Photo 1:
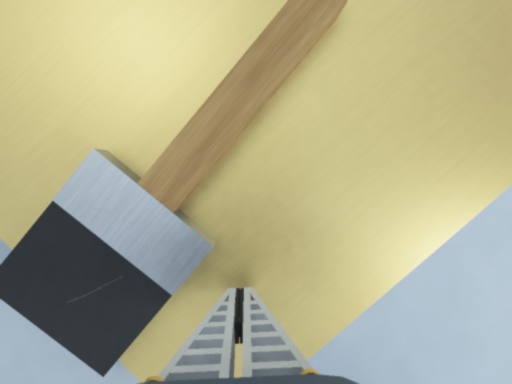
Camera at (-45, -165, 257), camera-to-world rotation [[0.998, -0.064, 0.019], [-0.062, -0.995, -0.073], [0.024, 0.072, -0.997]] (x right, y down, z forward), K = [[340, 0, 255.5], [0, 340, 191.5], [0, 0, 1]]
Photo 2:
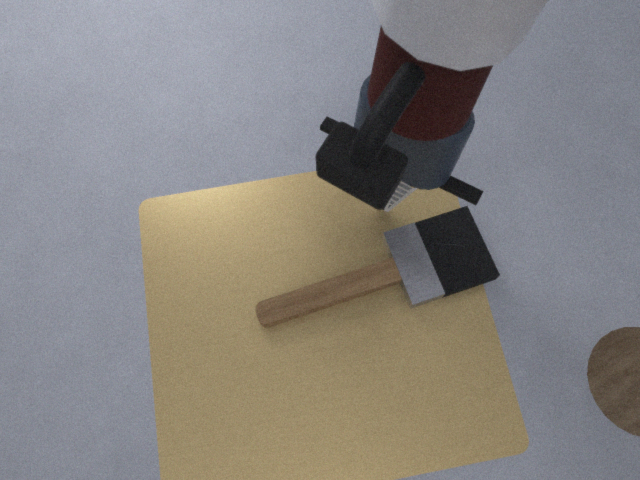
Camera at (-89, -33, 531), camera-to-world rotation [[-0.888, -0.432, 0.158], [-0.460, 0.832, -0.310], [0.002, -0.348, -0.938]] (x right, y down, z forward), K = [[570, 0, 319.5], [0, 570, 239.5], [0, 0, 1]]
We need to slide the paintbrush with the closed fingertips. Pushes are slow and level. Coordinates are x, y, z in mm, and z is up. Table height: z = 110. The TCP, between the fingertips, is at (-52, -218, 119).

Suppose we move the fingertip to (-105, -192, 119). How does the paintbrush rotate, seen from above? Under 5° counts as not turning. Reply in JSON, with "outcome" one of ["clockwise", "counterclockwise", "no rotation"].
{"outcome": "clockwise"}
